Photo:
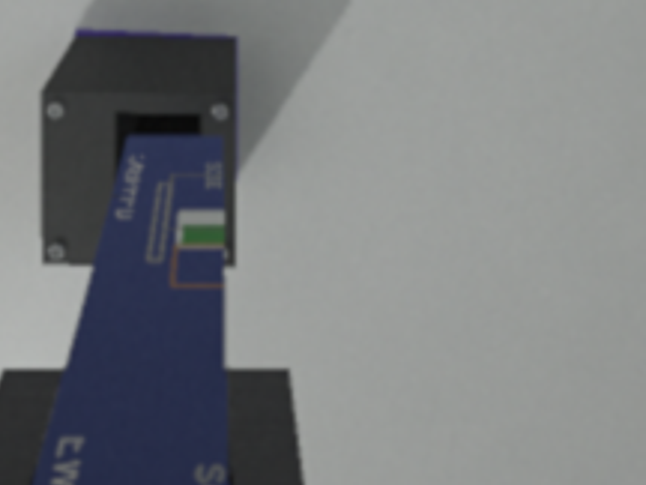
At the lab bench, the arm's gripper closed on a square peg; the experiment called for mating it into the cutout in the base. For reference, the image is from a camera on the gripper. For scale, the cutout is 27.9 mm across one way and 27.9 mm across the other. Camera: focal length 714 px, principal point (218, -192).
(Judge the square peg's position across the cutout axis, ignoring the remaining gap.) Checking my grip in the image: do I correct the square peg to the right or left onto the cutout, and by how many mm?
Left, 6.6 mm
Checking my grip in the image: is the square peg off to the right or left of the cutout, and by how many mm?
Right, 6.6 mm
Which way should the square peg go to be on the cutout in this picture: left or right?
left
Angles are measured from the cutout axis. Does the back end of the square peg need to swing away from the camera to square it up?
Yes
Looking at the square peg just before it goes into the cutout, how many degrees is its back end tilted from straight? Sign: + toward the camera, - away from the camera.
+2°
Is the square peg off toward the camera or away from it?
toward
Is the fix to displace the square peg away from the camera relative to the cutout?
Yes
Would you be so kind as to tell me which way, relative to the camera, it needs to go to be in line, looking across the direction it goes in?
Away from the camera
